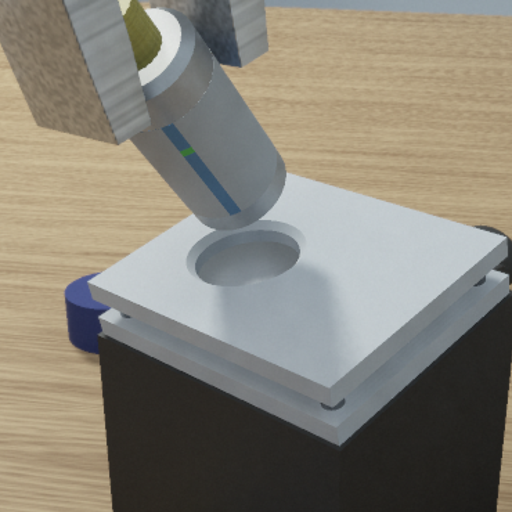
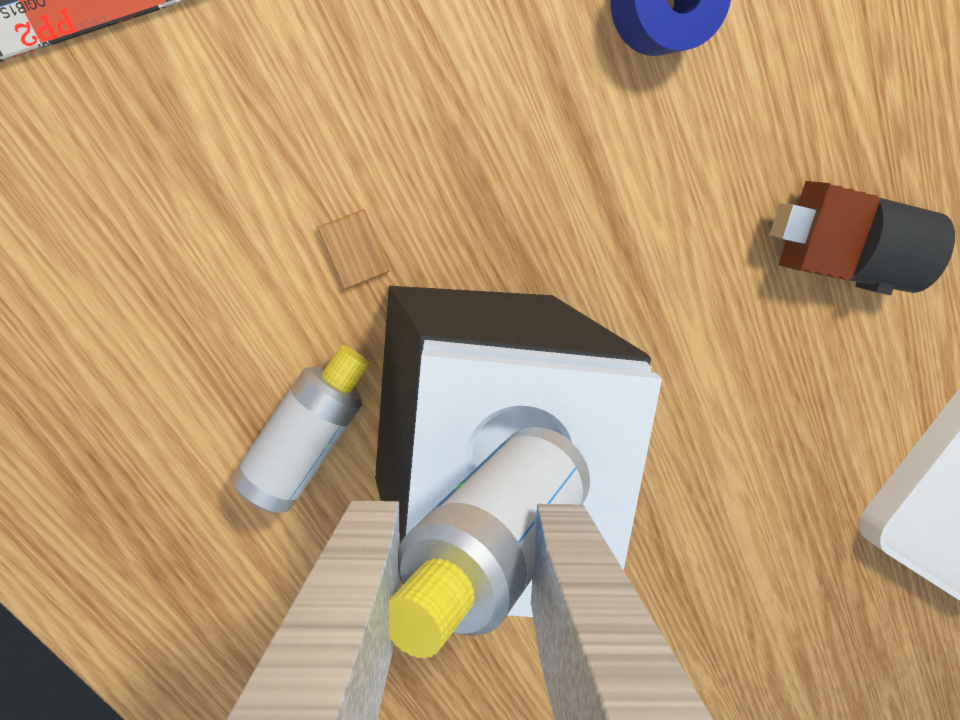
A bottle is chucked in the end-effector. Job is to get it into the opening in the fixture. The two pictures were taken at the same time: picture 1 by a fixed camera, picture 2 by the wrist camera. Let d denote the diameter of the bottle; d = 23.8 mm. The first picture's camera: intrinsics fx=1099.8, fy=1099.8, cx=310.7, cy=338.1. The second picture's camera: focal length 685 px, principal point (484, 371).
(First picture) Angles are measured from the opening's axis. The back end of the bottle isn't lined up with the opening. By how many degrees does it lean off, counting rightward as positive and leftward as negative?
-17°
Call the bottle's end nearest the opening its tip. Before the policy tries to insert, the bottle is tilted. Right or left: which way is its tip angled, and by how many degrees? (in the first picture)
Right, 17 degrees
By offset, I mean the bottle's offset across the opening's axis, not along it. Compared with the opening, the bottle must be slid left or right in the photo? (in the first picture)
Left
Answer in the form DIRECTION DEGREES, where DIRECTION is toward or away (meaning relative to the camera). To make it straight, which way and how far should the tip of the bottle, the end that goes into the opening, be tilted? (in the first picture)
toward 23
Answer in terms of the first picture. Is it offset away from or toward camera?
Away
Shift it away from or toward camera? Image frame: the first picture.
Toward
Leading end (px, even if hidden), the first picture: (241, 190)
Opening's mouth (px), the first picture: (246, 251)
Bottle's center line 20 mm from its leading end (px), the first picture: (203, 139)
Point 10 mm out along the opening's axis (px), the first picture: (238, 214)
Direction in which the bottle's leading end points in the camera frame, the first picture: [0.36, 0.43, 0.83]
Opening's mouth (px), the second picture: (519, 456)
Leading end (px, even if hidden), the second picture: (545, 469)
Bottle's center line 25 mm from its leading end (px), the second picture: (502, 519)
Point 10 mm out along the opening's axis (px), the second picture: (523, 473)
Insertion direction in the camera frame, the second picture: [-0.03, -0.30, 0.95]
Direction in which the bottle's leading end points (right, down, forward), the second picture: [0.44, -0.31, 0.84]
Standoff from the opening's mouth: 13.0 mm
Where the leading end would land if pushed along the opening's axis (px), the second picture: (540, 447)
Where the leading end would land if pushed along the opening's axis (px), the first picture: (251, 238)
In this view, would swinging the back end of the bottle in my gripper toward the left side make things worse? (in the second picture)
Yes
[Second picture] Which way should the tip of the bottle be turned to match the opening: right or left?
Left
